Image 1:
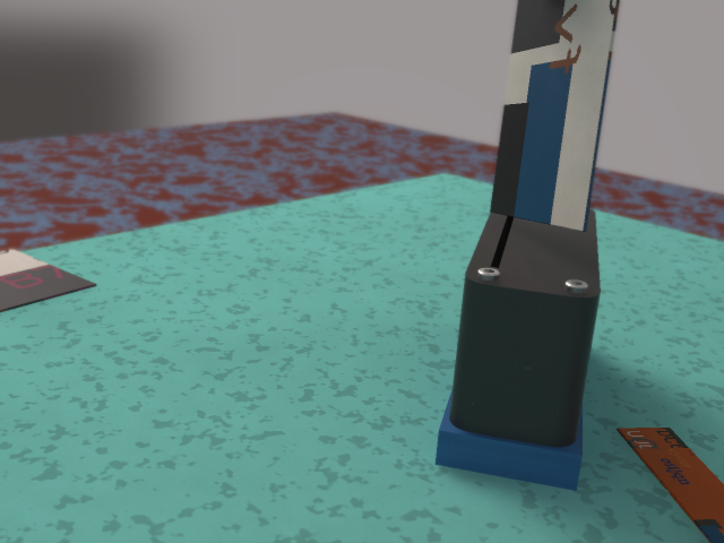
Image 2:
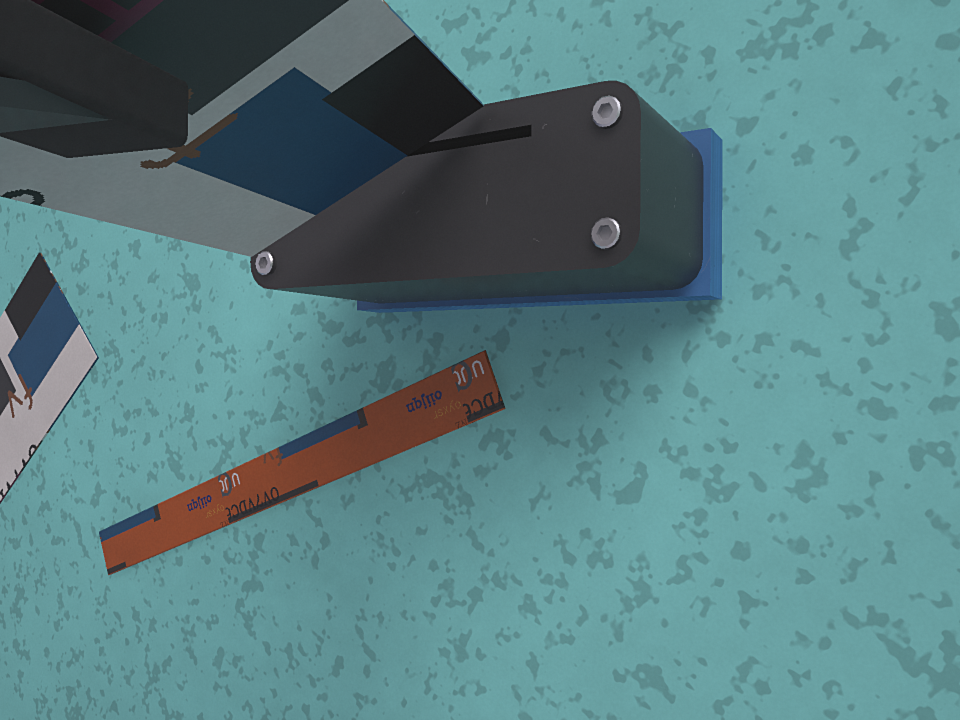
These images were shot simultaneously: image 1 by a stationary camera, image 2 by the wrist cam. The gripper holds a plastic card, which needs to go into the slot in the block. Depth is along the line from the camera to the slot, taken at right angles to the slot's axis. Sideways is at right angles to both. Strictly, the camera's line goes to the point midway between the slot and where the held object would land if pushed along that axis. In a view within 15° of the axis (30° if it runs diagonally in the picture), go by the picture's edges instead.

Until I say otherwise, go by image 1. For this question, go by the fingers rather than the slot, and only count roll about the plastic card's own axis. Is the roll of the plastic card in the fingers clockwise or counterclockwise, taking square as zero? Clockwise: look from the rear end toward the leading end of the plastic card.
Counterclockwise
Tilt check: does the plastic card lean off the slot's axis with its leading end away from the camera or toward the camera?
Toward
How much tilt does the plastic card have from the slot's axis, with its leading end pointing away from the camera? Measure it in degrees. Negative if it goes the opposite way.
-12
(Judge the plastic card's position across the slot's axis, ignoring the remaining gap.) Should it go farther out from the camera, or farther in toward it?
Farther out from the camera, 4.9 mm.
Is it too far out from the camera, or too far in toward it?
Too far in toward the camera, 4.9 mm.
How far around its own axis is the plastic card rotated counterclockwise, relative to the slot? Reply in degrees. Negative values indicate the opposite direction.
28
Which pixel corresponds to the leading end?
[532, 221]
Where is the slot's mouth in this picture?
[504, 237]
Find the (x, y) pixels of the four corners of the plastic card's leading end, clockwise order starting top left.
[491, 212], [494, 213], [583, 231], [579, 231]
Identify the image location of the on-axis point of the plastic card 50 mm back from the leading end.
[559, 25]
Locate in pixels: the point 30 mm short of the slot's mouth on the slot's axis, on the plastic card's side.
[517, 126]
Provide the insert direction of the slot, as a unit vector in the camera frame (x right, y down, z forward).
[-0.06, 0.94, 0.32]
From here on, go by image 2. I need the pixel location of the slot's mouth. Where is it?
[403, 151]
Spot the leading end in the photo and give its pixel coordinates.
[361, 183]
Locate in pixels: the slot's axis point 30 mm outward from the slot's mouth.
[290, 105]
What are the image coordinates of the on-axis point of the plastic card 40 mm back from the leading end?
[228, 116]
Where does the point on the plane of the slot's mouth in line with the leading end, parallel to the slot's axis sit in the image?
[383, 190]
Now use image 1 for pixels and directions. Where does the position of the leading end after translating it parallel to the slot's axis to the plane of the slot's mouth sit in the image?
[529, 245]
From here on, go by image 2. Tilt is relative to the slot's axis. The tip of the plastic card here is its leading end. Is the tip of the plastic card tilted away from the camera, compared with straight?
Yes
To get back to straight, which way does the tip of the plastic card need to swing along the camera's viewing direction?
Toward the camera
